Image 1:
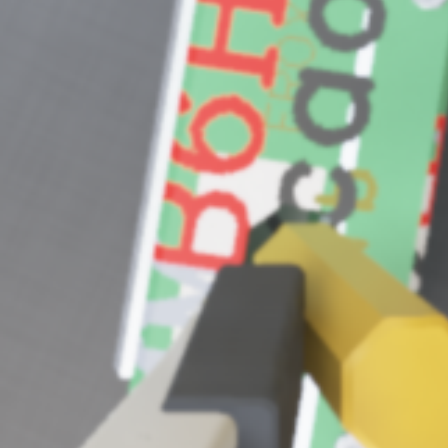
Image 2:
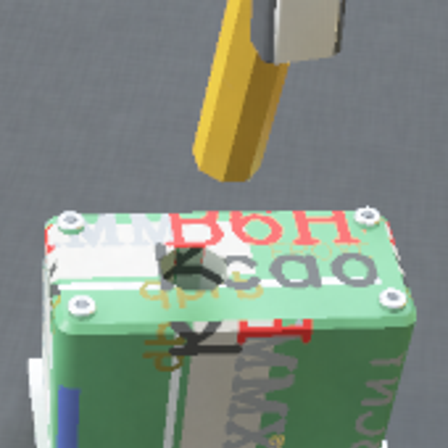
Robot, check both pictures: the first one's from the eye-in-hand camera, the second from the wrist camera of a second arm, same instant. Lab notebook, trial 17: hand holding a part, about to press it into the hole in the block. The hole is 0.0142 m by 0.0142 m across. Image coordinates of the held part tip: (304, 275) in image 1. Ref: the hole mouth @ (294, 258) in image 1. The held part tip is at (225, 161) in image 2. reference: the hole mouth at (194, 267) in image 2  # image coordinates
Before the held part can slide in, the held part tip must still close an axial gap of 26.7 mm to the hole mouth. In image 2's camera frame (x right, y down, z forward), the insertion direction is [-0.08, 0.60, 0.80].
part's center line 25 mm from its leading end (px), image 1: (342, 315)
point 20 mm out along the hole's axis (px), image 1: (298, 293)
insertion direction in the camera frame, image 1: [-0.09, 0.03, 1.00]
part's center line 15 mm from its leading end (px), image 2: (241, 102)
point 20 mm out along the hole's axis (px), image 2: (203, 190)
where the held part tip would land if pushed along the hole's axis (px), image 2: (212, 266)
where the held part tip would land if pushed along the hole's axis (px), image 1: (297, 230)

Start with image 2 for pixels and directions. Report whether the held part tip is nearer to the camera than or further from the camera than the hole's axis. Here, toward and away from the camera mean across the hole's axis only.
further

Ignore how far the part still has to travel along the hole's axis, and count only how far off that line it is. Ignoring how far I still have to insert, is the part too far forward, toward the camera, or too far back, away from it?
It's too far back.

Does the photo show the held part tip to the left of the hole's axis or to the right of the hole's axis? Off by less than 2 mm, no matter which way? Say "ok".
right

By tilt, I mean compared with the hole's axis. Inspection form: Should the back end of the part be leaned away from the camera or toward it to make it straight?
The back end should be leaned 6° away from the camera.

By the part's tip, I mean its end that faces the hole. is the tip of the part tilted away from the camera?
yes

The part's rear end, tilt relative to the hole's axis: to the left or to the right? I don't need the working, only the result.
right

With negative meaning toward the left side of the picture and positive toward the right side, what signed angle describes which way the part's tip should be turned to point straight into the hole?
+6°

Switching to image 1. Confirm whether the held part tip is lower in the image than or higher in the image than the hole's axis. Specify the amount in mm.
3.9 mm higher

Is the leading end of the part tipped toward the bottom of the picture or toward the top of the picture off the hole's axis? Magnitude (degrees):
3° down

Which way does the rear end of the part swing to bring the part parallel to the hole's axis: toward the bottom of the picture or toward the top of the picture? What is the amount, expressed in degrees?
3° down
